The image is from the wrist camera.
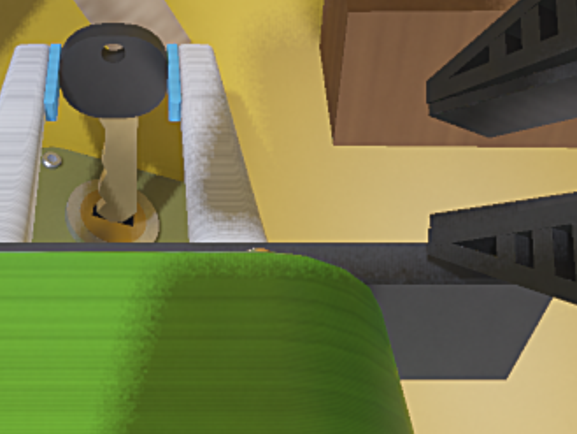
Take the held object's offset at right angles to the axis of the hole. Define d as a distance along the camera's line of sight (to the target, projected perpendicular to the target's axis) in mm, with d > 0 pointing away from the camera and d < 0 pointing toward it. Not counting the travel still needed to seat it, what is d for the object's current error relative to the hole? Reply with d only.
-2.9
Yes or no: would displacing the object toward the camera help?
No
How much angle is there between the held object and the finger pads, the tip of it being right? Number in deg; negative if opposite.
0
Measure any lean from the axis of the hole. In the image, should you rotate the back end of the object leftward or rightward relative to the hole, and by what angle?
Rightward, 16°
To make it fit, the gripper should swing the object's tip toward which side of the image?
Left
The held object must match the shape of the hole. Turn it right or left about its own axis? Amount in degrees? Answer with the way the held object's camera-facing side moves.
Left, 5°
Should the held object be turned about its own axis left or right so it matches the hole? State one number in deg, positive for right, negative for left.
-5
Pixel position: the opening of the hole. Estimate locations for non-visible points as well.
[113, 215]
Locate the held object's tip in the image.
[116, 217]
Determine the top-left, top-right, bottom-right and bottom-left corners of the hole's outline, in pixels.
[93, 204], [134, 215], [133, 227], [91, 215]
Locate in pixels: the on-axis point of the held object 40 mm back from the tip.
[113, 59]
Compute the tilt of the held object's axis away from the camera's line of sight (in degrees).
40°
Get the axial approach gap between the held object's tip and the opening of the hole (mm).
3.0 mm
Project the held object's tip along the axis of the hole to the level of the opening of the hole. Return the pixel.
[111, 226]
